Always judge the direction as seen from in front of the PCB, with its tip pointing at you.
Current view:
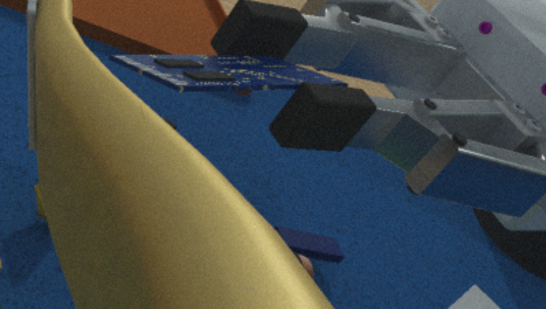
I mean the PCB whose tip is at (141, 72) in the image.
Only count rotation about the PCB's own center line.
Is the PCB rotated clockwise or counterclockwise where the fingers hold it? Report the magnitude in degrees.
28 deg counterclockwise
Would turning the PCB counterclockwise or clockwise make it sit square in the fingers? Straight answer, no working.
Clockwise
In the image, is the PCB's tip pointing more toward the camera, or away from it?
Toward
